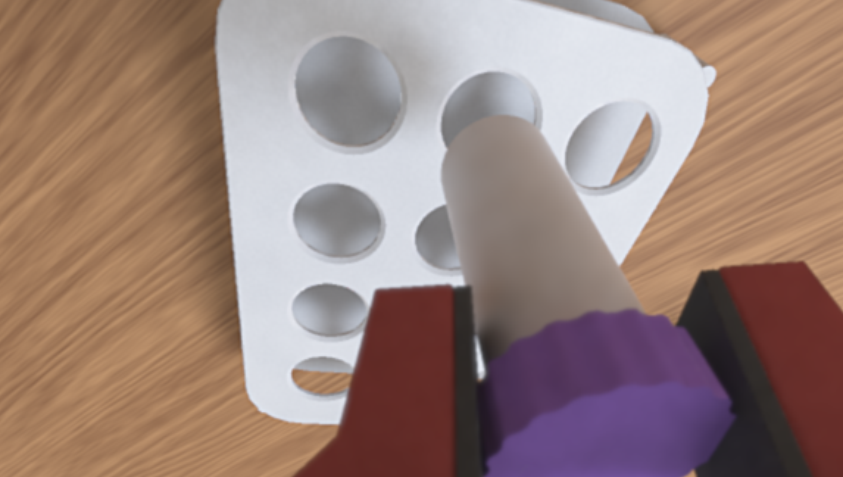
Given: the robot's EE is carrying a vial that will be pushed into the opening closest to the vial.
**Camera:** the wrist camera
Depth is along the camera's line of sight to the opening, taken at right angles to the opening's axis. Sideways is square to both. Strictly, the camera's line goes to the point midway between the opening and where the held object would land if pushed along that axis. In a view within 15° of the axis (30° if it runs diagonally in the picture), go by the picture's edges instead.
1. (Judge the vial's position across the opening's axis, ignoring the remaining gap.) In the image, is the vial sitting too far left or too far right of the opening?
Left
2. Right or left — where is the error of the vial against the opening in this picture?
Left
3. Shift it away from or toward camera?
Away
